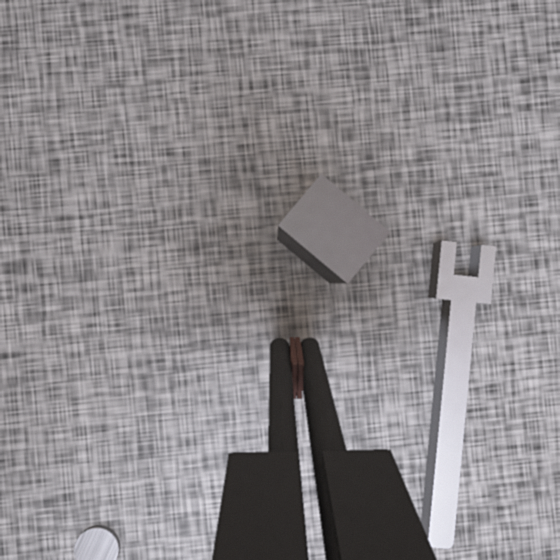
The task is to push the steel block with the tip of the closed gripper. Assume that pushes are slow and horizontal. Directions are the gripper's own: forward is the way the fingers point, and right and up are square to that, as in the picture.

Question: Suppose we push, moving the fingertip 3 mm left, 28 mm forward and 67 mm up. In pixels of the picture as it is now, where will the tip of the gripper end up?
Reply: (286, 211)

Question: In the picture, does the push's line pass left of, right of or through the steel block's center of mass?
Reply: Left of it

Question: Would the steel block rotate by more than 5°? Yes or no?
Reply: Yes

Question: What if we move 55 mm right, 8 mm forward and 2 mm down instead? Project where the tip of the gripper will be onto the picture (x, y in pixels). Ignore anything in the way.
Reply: (393, 345)

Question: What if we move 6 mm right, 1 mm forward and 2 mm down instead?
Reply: (306, 355)
